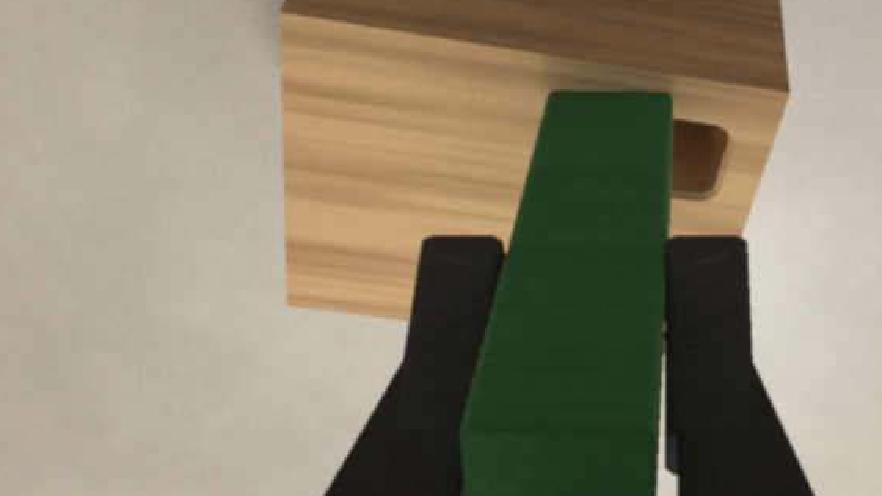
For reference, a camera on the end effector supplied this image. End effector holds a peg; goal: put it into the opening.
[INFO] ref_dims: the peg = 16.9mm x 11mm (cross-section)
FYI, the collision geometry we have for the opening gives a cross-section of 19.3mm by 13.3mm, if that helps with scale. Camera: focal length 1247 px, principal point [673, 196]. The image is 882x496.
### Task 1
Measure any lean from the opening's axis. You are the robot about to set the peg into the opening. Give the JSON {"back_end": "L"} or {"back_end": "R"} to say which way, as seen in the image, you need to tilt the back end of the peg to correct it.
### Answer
{"back_end": "R"}
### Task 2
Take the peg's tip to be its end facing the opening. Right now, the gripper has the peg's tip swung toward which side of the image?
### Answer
Right
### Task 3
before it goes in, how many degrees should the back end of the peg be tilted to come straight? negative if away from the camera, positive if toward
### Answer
-14.3°
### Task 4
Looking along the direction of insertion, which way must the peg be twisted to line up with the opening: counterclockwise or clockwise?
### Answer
clockwise
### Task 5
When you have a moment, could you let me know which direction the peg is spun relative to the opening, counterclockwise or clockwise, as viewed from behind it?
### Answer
Counterclockwise
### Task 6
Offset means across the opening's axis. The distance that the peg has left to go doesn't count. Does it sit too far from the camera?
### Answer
No.
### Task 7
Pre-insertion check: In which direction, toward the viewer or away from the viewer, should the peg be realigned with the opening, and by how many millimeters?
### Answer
Away from the viewer, 6.6 mm
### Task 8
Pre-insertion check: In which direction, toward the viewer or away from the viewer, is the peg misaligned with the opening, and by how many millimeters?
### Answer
Toward the viewer, 6.6 mm
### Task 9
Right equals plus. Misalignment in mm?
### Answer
-6.2 mm
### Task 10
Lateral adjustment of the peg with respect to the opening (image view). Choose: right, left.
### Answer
Right
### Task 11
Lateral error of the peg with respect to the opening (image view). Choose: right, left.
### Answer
Left
